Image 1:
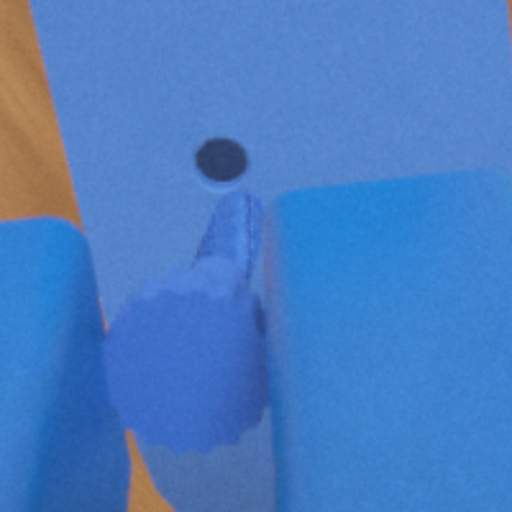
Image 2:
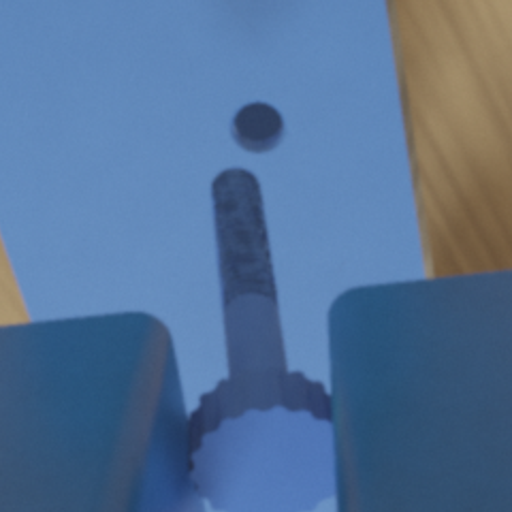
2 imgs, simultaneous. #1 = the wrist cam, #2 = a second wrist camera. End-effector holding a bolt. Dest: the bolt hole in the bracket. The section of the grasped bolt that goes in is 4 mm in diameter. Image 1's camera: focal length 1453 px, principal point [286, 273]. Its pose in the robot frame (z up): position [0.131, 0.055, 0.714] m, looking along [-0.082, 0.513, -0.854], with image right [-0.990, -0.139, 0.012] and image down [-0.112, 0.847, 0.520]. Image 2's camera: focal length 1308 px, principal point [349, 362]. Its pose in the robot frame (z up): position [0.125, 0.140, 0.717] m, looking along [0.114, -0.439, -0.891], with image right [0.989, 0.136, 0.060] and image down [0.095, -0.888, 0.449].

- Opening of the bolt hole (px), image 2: [258, 126]
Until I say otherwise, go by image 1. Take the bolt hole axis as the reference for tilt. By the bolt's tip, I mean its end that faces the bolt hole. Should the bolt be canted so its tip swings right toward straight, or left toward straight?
Left
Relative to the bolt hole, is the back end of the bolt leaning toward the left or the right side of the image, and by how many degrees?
Toward the left side, 4 degrees
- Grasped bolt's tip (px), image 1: [240, 215]
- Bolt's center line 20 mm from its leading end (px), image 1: [210, 304]
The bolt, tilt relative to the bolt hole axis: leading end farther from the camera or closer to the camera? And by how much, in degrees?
6 degrees farther
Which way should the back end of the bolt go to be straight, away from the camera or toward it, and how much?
Away from the camera, 6 degrees.
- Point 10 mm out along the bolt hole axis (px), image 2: [261, 178]
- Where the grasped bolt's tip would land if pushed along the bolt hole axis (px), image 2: [234, 129]
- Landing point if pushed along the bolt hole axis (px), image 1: [246, 163]
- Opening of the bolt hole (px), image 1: [220, 165]
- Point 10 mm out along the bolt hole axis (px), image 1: [214, 210]
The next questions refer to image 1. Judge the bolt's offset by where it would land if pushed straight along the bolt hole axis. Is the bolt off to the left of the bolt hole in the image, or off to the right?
It's off to the right.
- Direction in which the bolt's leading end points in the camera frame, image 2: [-0.13, -0.64, 0.76]
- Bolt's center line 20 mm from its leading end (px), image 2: [255, 350]
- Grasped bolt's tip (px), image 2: [235, 188]
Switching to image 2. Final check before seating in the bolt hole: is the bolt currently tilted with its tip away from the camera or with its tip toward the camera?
It is tilted with its tip 6° toward the camera.
